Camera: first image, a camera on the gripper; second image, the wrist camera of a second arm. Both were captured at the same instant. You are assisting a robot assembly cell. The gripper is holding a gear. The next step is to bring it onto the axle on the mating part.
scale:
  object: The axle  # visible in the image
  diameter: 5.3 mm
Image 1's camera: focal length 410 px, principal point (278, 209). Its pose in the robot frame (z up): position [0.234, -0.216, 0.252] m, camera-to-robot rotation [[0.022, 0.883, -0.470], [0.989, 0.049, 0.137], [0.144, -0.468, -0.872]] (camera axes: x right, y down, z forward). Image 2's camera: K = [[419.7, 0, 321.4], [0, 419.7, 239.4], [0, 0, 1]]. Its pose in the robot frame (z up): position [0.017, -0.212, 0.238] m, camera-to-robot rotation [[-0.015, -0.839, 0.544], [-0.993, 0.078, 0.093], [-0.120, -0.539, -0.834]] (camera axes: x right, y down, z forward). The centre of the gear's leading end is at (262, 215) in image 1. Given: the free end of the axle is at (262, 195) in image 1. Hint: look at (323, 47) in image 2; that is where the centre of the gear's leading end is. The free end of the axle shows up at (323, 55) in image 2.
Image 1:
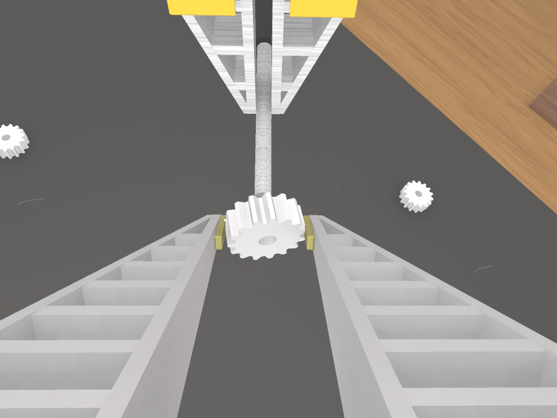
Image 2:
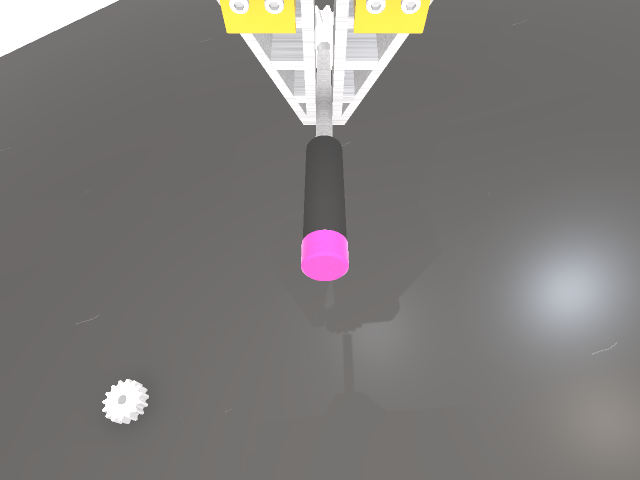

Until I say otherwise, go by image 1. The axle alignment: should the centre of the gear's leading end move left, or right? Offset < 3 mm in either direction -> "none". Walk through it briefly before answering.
Leading end at (262, 215), axle at (262, 195)
Gap along the axis ≈ 6.7 mm
Pushed straight on, it lands at (262, 195)
Its miss has a component of 0.0 px right
Scale that way ≈ 3.14 px/mm
Offset = 0.0 / 3.14 = 0.0 mm
=> none

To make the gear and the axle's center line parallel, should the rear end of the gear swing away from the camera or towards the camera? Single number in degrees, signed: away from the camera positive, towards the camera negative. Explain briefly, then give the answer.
Leading end at (262, 215)
10 mm back along its center line: (268, 243)
If it were straight, that would be at (262, 246)
The difference has a component of 2.0 px towards the camera
At about 0.9 px/mm, that's 2.0 / 0.9 = 2.2 mm
Its rear end leans asin(2.2 / 10) = 13° that way, so its leading end points away from the camera
=> +13
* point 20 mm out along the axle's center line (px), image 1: (262, 257)
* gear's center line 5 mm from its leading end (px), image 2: (321, 39)
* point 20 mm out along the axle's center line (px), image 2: (323, 32)
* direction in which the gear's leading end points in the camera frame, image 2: [0.18, 0.87, -0.46]
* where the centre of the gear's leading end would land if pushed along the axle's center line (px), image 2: (323, 55)

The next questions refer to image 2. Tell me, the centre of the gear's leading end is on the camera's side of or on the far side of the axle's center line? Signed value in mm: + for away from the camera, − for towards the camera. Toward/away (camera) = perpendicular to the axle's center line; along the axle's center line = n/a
+0.1
